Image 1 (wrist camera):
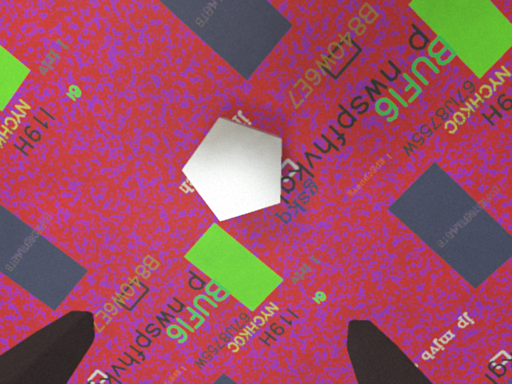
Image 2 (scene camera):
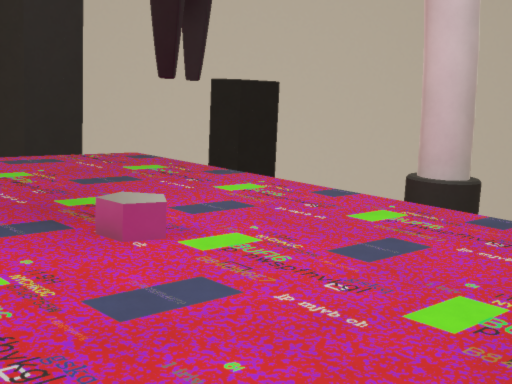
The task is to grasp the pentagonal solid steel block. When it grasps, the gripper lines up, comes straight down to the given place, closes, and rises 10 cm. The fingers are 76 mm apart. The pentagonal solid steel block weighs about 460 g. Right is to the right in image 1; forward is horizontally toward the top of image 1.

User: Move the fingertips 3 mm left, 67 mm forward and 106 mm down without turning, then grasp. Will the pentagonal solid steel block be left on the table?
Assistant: Yes

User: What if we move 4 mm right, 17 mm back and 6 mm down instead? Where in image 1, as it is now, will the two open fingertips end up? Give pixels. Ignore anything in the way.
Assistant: [118, 361] and [350, 369]

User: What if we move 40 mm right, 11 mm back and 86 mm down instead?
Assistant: [241, 251] and [380, 255]

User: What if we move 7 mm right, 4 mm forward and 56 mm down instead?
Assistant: [166, 244] and [333, 249]
